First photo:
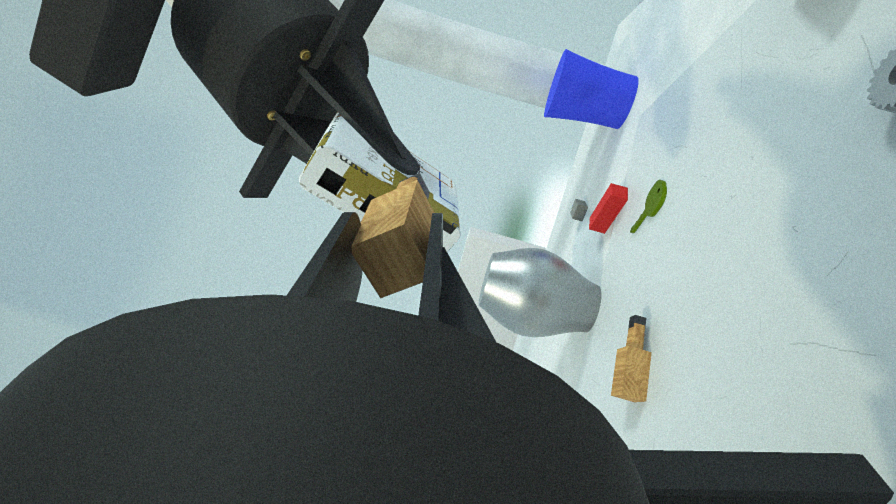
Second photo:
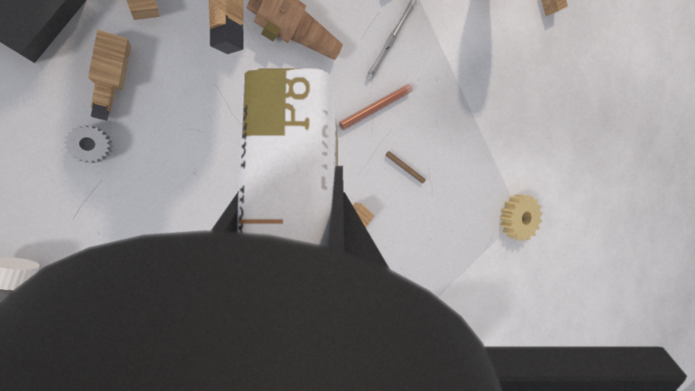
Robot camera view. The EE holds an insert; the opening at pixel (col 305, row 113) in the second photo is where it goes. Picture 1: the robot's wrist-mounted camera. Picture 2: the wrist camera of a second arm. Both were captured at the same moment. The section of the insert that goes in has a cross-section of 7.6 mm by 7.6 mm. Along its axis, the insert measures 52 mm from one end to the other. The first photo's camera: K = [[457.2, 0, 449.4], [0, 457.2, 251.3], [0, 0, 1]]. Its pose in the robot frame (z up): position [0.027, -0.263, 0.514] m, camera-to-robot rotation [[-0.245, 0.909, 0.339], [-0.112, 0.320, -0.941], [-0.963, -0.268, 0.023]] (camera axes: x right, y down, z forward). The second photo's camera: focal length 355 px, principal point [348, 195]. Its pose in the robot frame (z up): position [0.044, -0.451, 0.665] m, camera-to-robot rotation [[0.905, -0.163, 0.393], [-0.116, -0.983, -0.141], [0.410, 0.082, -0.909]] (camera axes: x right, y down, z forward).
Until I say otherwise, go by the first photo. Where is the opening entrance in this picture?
[373, 207]
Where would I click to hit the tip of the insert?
[414, 186]
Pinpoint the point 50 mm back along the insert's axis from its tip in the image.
[392, 259]
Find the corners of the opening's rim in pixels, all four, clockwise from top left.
[369, 193], [388, 205], [376, 220], [358, 209]
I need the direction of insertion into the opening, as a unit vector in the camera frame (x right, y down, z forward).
[-0.03, -0.55, 0.83]
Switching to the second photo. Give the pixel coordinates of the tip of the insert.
[227, 48]
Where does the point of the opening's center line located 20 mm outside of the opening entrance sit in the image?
[306, 54]
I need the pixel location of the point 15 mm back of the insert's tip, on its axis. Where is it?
[226, 4]
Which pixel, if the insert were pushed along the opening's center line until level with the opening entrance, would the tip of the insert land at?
[223, 115]
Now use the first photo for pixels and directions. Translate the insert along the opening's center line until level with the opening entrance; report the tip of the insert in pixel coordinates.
[416, 159]
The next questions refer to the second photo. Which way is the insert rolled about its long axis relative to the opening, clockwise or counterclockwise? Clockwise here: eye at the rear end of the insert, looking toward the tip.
Clockwise
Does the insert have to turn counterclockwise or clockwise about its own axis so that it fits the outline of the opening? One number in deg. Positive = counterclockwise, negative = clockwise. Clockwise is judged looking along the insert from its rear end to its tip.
28
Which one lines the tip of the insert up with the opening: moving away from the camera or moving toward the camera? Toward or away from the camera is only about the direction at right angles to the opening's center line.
Toward
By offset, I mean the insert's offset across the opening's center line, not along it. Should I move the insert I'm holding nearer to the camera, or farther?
I should move it nearer.
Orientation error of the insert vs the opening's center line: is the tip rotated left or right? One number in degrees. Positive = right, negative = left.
3
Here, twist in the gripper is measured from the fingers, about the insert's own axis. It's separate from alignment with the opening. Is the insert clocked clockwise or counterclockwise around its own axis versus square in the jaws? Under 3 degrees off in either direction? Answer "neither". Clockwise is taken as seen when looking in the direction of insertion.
Counterclockwise
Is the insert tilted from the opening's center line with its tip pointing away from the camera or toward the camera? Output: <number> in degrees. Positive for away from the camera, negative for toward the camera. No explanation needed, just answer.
6
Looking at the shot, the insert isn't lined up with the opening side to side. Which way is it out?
Left
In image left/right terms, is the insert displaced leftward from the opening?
Yes
